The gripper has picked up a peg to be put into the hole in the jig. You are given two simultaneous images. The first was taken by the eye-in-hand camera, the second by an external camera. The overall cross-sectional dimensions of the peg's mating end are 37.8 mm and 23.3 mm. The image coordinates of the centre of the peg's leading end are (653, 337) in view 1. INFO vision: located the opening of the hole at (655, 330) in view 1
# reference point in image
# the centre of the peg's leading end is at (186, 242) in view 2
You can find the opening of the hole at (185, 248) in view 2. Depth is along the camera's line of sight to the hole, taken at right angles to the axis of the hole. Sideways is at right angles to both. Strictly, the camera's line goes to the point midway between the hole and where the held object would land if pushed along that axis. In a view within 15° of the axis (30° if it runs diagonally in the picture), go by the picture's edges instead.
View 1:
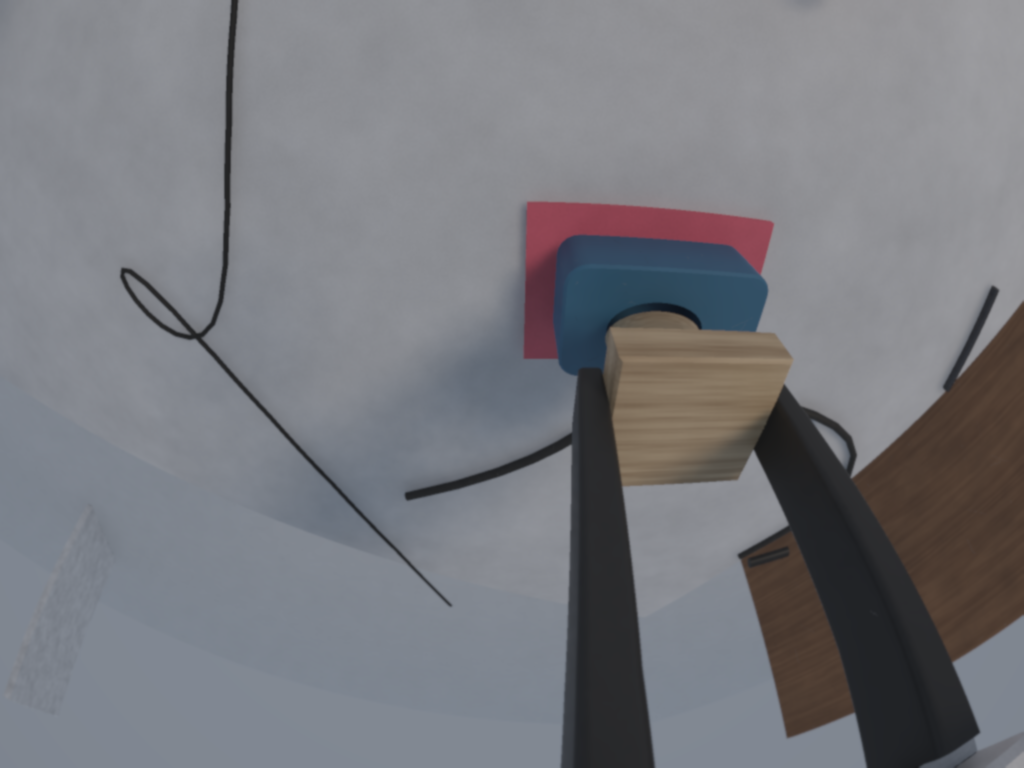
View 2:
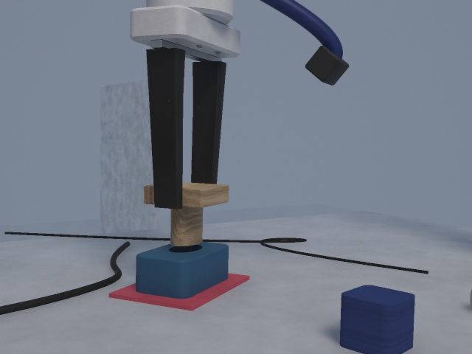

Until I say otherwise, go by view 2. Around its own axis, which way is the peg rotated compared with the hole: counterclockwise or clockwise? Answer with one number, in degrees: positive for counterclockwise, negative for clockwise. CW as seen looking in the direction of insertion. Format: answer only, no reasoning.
0
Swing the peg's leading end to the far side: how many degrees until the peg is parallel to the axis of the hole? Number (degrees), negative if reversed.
0
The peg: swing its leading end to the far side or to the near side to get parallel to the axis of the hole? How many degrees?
0°
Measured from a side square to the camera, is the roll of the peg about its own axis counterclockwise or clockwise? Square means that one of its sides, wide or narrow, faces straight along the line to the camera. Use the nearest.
Clockwise
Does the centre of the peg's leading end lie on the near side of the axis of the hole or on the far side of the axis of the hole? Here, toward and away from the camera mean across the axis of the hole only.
Far side
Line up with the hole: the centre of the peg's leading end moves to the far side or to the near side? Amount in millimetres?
Near side, 1.8 mm
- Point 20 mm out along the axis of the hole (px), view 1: (669, 361)
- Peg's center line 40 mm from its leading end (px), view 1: (683, 410)
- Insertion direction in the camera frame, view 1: [0.00, -0.64, 0.77]
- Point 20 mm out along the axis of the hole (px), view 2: (186, 225)
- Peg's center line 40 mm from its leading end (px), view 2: (187, 196)
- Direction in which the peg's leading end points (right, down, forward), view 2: [-0.02, 1.00, 0.07]
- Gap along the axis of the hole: 4.8 mm
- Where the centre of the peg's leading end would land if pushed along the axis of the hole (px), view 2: (186, 248)
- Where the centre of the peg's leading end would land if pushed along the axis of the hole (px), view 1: (650, 330)
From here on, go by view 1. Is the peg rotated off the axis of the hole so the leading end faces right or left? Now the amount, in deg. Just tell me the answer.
0°
